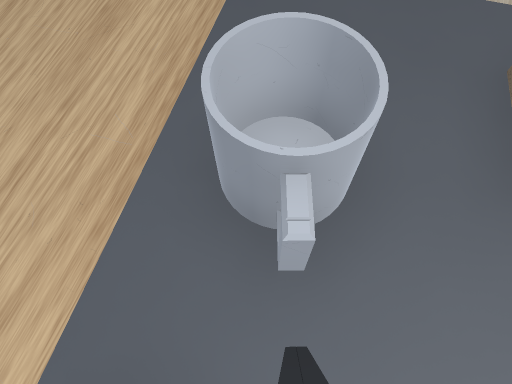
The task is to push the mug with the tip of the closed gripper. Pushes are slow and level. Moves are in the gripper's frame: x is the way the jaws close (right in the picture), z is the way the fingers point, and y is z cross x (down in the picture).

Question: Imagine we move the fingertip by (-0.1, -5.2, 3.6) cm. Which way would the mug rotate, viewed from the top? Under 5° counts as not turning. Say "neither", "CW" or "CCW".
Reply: neither

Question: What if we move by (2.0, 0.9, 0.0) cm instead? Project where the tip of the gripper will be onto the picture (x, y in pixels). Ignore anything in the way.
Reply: (350, 378)

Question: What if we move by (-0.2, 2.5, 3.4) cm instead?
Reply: (284, 364)

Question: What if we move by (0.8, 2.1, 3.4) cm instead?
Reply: (305, 355)

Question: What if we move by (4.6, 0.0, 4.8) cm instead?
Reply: (380, 298)

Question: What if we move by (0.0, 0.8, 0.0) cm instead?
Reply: (295, 377)

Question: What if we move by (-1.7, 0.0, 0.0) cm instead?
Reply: (248, 357)

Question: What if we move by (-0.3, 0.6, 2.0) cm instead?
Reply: (283, 342)

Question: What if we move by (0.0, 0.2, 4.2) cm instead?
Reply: (286, 310)
